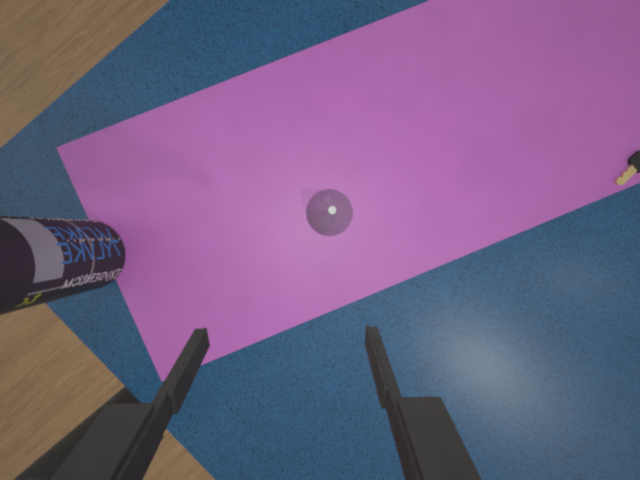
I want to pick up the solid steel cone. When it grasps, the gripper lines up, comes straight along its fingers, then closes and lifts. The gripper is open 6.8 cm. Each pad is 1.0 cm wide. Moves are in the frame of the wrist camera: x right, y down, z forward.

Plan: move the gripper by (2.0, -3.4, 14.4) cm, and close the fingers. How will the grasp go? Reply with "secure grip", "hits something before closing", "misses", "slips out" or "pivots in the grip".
misses

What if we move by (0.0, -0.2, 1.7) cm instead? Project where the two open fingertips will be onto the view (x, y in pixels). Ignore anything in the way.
(223, 320) and (359, 319)

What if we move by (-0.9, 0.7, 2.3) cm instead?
(210, 332) and (341, 331)

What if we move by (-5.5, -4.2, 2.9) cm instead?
(128, 239) and (255, 239)

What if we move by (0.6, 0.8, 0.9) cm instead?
(229, 346) and (373, 343)

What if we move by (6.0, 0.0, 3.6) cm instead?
(341, 313) and (459, 311)

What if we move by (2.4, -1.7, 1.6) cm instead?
(270, 290) and (406, 289)

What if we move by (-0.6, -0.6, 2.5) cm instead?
(217, 307) and (346, 306)
